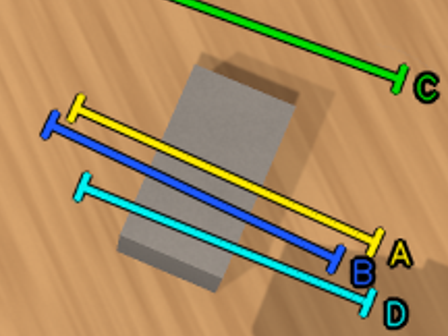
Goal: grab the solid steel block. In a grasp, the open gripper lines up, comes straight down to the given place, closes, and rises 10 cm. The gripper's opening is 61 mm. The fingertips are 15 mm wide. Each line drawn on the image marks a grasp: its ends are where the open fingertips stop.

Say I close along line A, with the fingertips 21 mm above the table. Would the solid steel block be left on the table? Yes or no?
Yes
